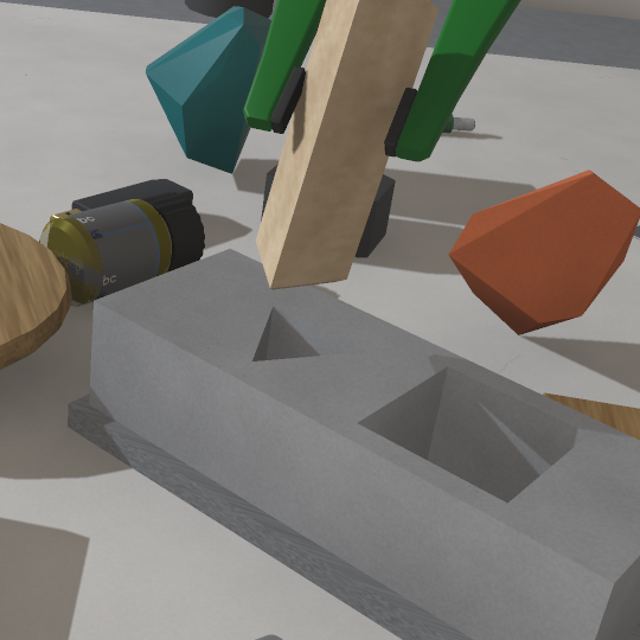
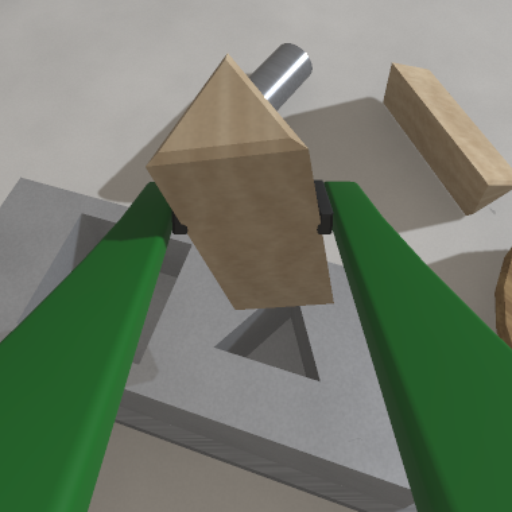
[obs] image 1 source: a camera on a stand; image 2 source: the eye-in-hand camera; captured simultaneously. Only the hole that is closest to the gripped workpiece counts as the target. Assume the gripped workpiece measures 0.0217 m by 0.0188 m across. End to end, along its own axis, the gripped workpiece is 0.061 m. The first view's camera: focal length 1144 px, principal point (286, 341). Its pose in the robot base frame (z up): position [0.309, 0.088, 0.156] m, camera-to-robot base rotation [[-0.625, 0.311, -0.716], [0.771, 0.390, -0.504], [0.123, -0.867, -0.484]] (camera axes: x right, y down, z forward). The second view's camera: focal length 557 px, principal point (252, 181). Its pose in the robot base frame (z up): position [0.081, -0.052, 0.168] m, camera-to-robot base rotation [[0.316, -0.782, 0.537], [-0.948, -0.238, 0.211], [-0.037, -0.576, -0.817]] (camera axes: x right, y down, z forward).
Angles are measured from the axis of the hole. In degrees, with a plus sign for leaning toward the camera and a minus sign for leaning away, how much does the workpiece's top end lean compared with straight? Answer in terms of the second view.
+4°

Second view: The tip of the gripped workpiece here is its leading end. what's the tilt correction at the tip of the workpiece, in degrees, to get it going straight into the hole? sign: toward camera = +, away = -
+4°

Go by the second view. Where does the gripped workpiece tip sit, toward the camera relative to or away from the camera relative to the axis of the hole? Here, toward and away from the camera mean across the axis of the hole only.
away

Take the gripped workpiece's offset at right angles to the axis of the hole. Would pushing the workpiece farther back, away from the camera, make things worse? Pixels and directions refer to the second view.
Yes

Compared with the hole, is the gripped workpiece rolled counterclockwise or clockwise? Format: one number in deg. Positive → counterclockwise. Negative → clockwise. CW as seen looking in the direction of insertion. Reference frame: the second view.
18

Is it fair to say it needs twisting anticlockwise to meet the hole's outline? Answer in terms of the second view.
No

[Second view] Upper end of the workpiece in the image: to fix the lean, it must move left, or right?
right
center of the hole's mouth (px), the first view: (297, 339)
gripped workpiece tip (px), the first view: (289, 274)
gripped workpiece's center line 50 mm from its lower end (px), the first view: (361, 44)
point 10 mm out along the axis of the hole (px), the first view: (302, 299)
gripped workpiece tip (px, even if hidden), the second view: (283, 281)
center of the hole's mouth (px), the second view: (275, 334)
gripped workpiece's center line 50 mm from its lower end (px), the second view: (240, 159)
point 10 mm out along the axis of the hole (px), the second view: (275, 318)
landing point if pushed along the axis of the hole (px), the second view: (283, 312)
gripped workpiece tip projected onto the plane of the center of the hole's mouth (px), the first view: (279, 347)
